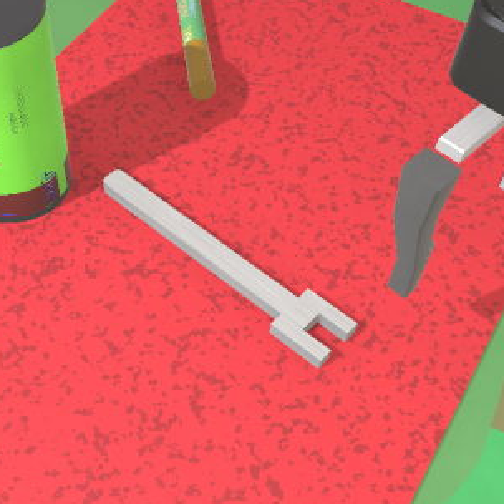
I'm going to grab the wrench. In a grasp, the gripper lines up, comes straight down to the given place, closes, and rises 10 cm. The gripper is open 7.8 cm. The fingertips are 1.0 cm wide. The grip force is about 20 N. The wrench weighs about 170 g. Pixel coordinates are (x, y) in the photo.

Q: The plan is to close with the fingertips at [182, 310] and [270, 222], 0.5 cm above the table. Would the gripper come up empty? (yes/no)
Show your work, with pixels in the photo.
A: Way in: clear.
The fingers overlap it by 0.3 cm from their tips.
Width at the pads: 1.4 cm
Once gripped, the pads press on it head-on.
Weight: about 170 g
Center of mass: [226, 264], 0.1 cm horizontally from the middle of where it's gripped
The pads can hold that.
Answer: no
